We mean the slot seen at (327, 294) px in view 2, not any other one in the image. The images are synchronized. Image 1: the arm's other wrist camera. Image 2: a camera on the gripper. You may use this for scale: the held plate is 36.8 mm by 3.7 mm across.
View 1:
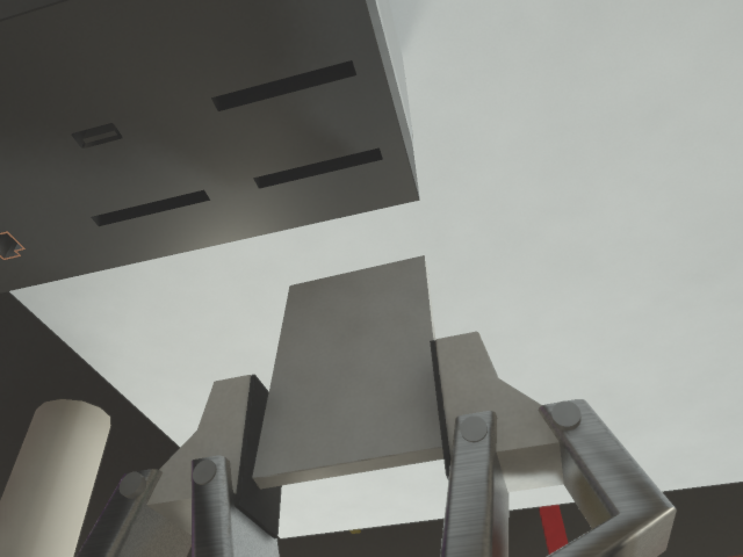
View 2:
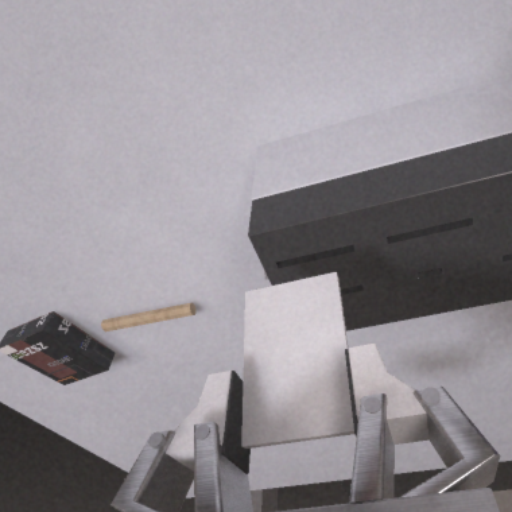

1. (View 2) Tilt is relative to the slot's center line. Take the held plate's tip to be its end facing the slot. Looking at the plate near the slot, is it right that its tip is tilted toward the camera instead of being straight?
Yes
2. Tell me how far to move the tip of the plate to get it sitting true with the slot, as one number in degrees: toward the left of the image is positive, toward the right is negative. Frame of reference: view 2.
-2°
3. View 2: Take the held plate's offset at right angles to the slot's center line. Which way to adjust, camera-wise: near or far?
Far.
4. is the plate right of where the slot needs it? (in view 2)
no
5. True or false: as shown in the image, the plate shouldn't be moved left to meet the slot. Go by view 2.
True
